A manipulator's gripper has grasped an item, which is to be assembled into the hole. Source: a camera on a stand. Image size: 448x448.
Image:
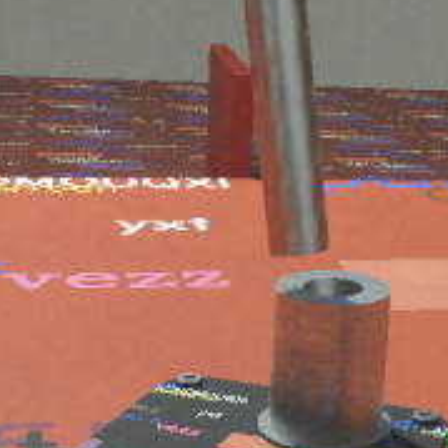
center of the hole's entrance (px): (333, 287)
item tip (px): (299, 250)
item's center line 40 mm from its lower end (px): (277, 24)
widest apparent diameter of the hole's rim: 61 px
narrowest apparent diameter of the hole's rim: 18 px
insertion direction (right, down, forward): [-0.09, 0.97, 0.21]
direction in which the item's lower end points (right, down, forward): [0.07, 0.99, 0.15]
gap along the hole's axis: 7.1 mm
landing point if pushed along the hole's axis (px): (297, 288)

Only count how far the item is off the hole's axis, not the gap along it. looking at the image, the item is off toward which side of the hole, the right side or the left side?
the left side

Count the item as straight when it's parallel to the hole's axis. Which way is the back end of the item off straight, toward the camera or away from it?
Away from the camera, by 5.2°.

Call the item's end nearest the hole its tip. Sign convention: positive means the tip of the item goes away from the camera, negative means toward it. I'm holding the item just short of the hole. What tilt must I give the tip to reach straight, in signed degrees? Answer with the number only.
5.2

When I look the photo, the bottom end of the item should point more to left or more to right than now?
left
